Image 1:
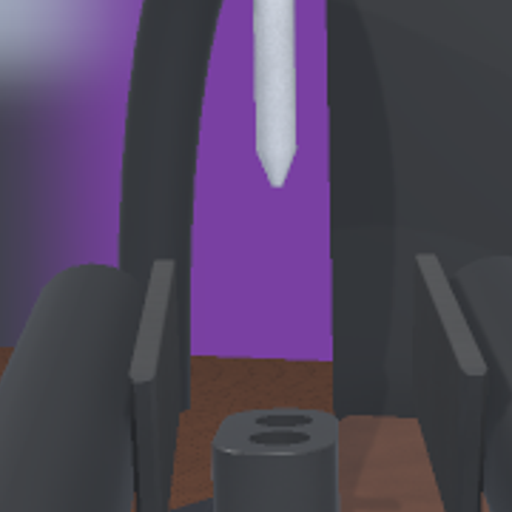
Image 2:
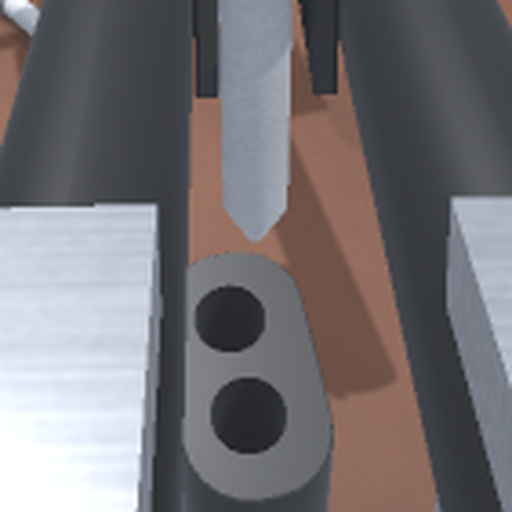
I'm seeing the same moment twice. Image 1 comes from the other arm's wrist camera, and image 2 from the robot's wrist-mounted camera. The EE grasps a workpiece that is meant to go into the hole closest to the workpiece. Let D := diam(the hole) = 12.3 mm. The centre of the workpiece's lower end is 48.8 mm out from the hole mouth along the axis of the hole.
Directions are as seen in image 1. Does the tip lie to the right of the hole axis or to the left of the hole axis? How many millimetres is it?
left, 0.4 mm
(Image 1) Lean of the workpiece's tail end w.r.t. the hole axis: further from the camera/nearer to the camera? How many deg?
0°
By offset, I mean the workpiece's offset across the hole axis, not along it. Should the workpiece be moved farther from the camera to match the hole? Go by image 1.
No
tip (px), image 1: (277, 186)
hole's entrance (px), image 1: (283, 420)
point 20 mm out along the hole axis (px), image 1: (281, 325)
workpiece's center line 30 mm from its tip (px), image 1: (274, 40)
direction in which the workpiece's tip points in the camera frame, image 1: [0.02, 1.00, 0.06]
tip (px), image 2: (255, 235)
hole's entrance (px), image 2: (248, 414)
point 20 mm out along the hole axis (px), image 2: (248, 344)
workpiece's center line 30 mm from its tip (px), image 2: (255, 79)
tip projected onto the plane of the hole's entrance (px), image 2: (253, 425)
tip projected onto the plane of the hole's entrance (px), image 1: (282, 418)
